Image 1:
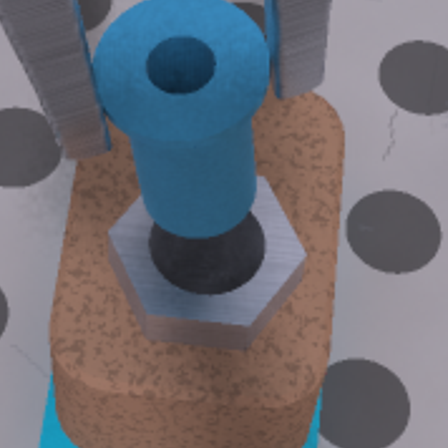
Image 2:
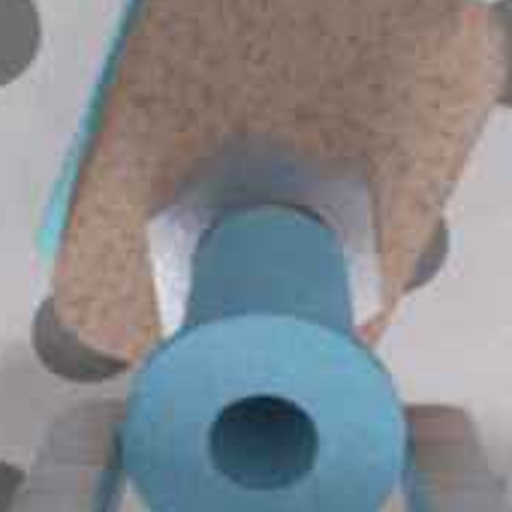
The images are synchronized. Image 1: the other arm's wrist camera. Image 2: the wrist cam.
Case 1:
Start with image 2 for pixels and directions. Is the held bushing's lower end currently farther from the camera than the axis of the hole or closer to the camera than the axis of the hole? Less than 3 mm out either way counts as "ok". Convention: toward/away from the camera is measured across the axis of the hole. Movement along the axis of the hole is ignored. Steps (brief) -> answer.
Image 2: tip at (270, 280), hole at (266, 268)
Image 1: tip at (199, 187), hole at (207, 243)
Let g be the gap along the axis, d the offset away from image 2's camera, and s the offset to the right in image 2
s ≈ 0.0 mm
In image 2 it looks 1.4 mm out along the axis: 0.41 g + 0.91 d = 1.4
In image 1 it looks 8.6 mm out along the axis: 0.5 g - 0.7 d + 0.51 s = 8.6
Solving: g = 11.9 mm, d = -3.8 mm
Final answer: Closer
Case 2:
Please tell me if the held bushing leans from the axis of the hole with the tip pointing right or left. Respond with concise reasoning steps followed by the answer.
Tip at (270, 280)
30 mm back along its center line: (264, 420)
If it were straight, that would be at (306, 418)
The difference has a component of 41.3 px left
At about 11.29 px/mm, that's 41.3 / 11.29 = 3.7 mm
Its back end leans asin(3.7 / 30) = 7° that way, so its tip points right
Final answer: Right
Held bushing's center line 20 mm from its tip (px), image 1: (188, 118)
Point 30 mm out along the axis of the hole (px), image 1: (217, 140)
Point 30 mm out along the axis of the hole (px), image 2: (298, 387)
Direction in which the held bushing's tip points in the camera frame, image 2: [0.02, -0.33, 0.94]
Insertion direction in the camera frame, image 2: [-0.11, -0.32, 0.94]
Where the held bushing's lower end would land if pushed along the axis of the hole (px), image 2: (260, 241)
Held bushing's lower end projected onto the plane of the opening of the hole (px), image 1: (195, 225)
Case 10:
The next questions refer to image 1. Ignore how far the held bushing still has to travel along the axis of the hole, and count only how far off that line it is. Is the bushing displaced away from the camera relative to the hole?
Yes
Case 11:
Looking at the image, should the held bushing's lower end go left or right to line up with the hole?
Right
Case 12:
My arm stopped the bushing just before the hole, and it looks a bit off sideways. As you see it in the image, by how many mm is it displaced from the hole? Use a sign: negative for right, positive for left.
+2.1 mm
